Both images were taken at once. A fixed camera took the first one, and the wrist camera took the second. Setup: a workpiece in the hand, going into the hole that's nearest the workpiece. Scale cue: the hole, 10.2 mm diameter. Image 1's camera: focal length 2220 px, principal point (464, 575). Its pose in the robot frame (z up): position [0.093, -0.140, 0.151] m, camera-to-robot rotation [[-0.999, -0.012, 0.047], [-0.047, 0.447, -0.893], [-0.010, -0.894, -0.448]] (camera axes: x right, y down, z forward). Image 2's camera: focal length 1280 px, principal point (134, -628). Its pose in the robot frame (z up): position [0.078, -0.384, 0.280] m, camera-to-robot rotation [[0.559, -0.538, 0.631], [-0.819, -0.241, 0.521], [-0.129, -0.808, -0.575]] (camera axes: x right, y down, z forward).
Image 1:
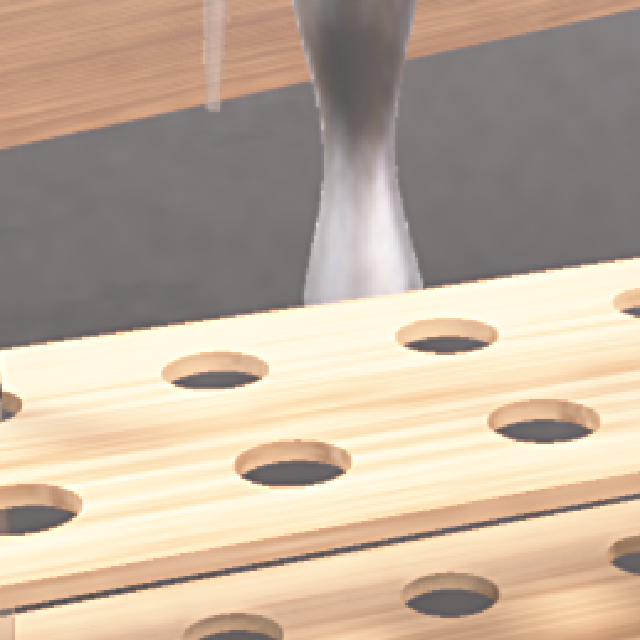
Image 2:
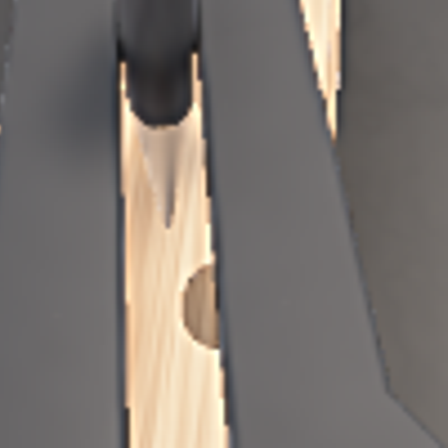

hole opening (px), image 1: (215, 370)
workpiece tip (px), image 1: (212, 110)
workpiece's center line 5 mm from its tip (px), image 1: (214, 51)
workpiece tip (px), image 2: (167, 222)
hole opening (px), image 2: (217, 305)
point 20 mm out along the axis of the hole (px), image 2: (203, 244)
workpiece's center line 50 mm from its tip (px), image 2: (160, 95)
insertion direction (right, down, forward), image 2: [0.13, 0.81, 0.58]
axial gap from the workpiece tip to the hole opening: 26 mm
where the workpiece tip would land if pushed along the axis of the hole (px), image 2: (188, 302)
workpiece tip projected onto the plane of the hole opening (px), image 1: (229, 385)

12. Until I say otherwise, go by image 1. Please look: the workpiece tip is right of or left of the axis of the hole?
right

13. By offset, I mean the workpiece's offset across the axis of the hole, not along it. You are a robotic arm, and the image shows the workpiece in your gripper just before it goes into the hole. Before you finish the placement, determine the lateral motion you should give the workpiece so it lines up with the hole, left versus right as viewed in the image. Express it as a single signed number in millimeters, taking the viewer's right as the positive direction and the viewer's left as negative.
-1 mm

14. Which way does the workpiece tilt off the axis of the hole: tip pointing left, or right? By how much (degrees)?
left, 6°

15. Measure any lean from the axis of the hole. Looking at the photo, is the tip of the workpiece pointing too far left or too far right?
It's pointing too far left.

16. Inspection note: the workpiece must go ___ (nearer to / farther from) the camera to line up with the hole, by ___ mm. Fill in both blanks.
Farther from, 4 mm

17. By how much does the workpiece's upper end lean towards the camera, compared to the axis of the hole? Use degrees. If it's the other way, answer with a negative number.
-9

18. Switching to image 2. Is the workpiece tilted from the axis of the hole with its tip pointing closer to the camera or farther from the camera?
farther

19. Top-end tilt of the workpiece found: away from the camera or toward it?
The top end is tilted 10° toward the camera.

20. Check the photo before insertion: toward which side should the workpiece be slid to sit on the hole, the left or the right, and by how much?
The right, 4 mm

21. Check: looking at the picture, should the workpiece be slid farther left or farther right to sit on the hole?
Farther right
